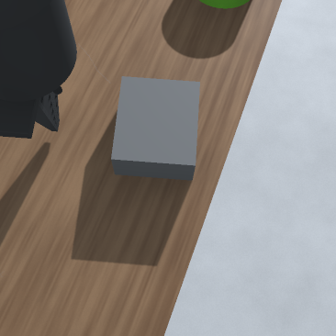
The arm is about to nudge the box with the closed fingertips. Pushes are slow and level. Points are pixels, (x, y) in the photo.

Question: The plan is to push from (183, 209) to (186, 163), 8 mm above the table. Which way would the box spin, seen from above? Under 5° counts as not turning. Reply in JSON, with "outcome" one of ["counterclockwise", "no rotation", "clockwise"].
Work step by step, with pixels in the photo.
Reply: In the photo, it goes mostly up.
The center of mass is at (157, 128).
The push's line passes right of the center of mass.
Pushing up, right of the center of mass, turns it counterclockwise.
Answer: {"outcome": "counterclockwise"}
